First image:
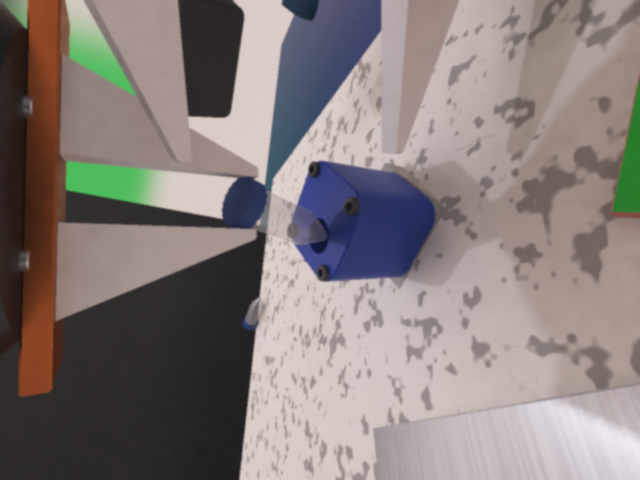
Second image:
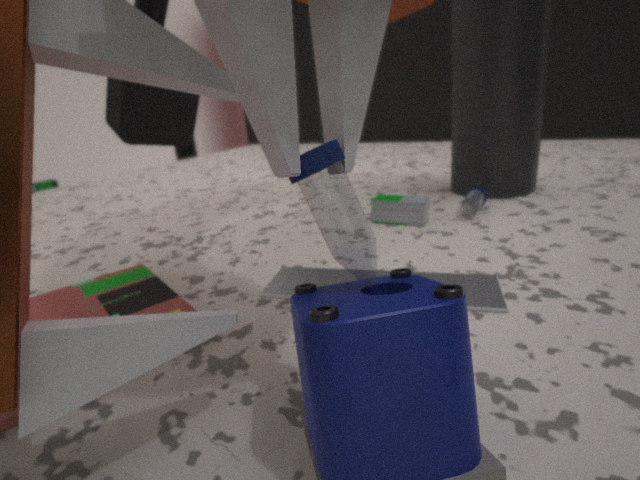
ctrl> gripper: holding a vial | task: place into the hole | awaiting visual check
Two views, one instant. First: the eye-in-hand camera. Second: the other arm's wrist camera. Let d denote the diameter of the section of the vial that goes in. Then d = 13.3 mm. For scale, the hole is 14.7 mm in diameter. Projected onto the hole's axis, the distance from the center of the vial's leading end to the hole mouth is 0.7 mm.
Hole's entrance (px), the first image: (318, 235)
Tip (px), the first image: (324, 236)
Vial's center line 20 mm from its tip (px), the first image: (286, 220)
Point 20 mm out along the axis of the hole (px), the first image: (274, 234)
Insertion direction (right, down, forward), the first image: [0.82, 0.02, 0.57]
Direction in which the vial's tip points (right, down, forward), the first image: [0.67, 0.28, 0.69]
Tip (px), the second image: (371, 284)
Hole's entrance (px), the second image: (386, 288)
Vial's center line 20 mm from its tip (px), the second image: (342, 222)
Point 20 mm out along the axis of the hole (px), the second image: (377, 217)
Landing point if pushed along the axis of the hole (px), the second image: (372, 287)
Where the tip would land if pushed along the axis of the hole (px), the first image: (325, 236)

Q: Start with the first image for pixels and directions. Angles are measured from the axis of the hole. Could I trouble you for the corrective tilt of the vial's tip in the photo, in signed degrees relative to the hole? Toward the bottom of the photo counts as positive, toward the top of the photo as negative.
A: -15°

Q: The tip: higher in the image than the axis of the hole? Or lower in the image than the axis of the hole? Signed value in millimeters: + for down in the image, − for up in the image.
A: 0.2

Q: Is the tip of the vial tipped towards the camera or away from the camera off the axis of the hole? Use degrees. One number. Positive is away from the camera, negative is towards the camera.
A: 11

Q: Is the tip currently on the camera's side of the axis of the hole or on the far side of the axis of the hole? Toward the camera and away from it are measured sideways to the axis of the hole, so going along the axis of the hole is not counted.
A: Camera's side

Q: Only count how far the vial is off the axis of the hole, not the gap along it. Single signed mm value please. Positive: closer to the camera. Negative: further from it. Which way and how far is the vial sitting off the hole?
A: 5.2
